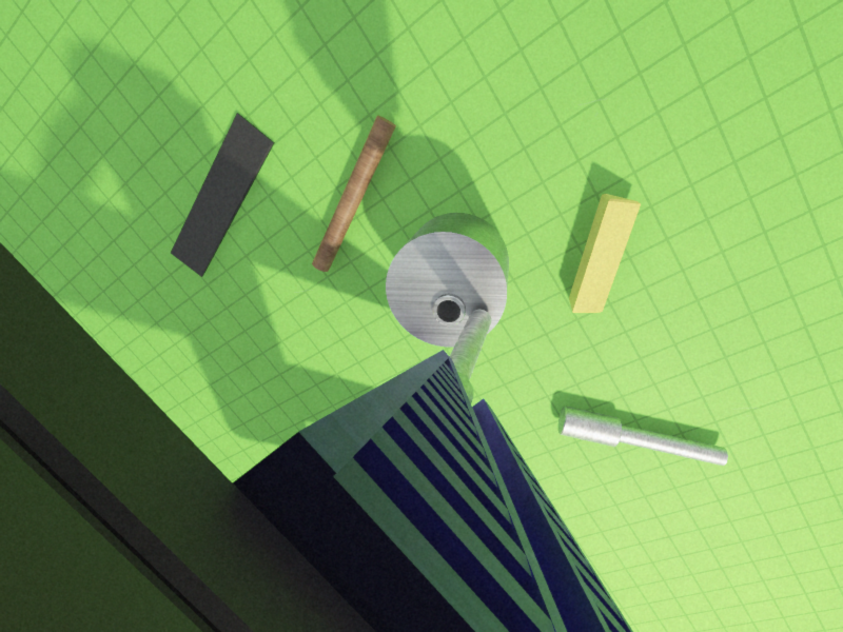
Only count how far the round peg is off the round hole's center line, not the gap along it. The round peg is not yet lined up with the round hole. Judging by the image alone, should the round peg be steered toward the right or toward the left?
Toward the left

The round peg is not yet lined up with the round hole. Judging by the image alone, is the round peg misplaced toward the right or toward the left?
Toward the right

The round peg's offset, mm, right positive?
13.6 mm

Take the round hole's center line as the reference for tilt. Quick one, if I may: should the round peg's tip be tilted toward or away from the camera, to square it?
Away

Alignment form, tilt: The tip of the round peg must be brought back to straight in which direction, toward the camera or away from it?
The tip must be brought back 2° away from the camera.

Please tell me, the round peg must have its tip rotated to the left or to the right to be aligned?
To the left.

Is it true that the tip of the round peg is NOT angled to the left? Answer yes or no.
yes

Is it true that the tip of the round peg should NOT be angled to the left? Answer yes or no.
no
